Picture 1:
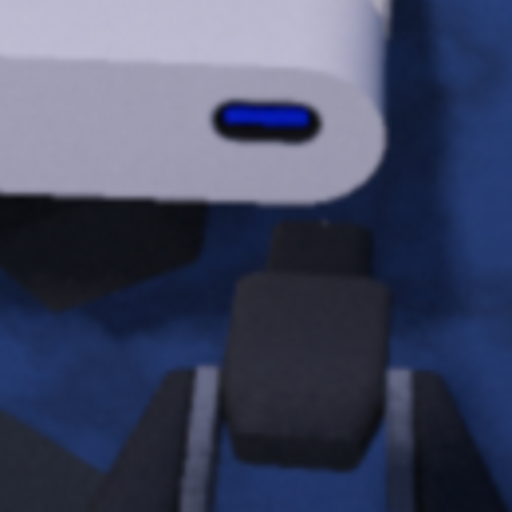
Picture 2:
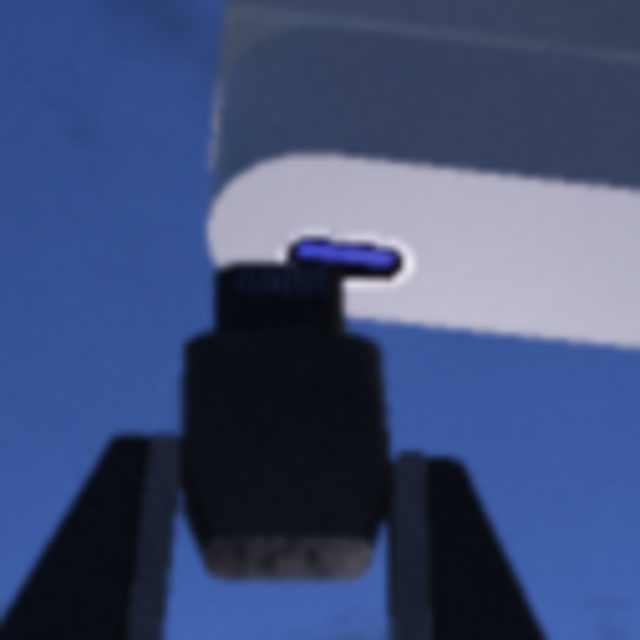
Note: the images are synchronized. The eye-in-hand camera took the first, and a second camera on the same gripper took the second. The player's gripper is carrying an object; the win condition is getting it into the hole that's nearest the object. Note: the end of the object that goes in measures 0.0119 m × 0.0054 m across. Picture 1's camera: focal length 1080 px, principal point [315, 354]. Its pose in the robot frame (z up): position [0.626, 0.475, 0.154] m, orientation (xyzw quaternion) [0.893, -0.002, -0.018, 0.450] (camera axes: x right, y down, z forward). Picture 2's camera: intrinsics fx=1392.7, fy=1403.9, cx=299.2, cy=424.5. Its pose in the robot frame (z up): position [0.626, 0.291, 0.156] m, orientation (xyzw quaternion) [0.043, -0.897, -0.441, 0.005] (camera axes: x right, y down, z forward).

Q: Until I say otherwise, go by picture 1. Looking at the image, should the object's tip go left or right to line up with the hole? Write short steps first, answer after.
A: Tip at [323, 236], hole at [266, 122]
Gap along the axis ≈ 10.8 mm
Pushed straight in, it lands at [325, 170]
Its miss has a component of 62.4 px right
Scale that way ≈ 8.41 px/mm
Offset = 62.4 / 8.41 = 7.4 mm
Answer: Left
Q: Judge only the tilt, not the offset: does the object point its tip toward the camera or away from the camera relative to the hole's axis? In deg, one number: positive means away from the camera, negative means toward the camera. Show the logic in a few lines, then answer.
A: If it were straight, the object would be seen about 47° from end-on
It's seen about 47° from end-on
Its back end leans 47 - 47 = 0°
Answer: 0
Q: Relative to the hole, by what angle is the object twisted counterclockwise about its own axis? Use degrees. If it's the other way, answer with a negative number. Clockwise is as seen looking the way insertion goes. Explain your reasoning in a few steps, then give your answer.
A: Across its tip, its midline runs from [272, 233] to [374, 239]
Matched to the hole, that would run from [272, 231] to [374, 240]
So it's rolled about 3° counterclockwise
Answer: 3
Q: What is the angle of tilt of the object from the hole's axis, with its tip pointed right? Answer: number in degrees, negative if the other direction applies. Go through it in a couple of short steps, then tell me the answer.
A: Tip at [323, 236]
20 mm back along its center line: [305, 376]
If it were straight, that would be at [318, 377]
The difference has a component of 12.7 px left
At about 9.54 px/mm, that's 12.7 / 9.54 = 1.3 mm
Its back end leans asin(1.3 / 20) = 4° that way, so its tip points right
Answer: 4
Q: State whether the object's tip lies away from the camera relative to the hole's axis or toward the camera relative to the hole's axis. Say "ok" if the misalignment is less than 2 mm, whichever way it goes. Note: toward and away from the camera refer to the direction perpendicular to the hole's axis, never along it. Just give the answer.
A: Away
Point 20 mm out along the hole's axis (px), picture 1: [255, 250]
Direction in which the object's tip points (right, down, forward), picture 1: [0.10, -0.80, 0.59]
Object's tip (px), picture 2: [278, 281]
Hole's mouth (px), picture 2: [345, 259]
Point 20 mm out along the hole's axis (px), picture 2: [343, 418]
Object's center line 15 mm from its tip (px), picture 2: [283, 412]
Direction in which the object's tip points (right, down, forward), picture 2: [-0.04, -0.79, 0.61]
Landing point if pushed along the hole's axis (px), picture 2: [282, 197]
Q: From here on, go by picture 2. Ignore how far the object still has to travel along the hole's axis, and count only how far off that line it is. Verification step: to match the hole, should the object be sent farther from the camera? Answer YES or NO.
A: YES
